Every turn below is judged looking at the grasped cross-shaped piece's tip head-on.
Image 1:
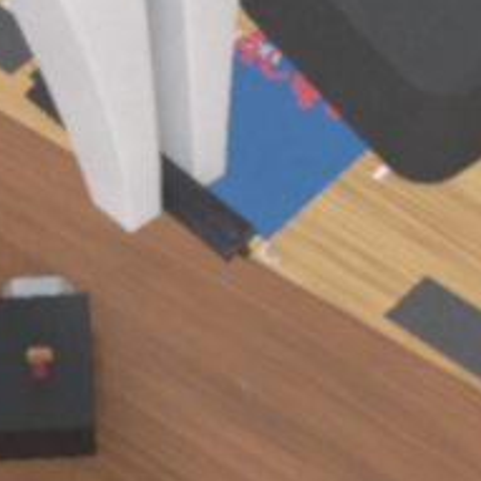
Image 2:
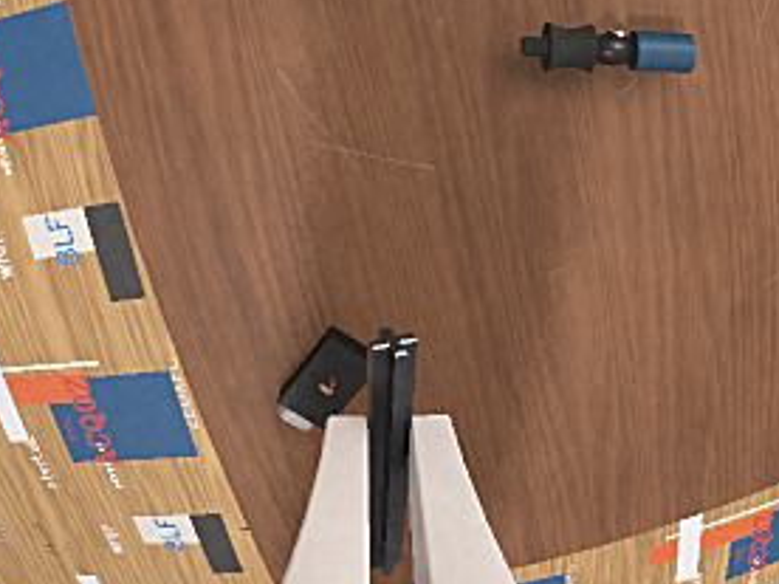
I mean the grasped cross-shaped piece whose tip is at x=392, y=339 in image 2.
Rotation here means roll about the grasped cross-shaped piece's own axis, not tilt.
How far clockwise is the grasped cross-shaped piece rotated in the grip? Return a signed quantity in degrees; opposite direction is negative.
-19
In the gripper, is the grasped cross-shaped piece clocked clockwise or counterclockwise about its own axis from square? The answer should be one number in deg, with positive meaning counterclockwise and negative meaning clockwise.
19
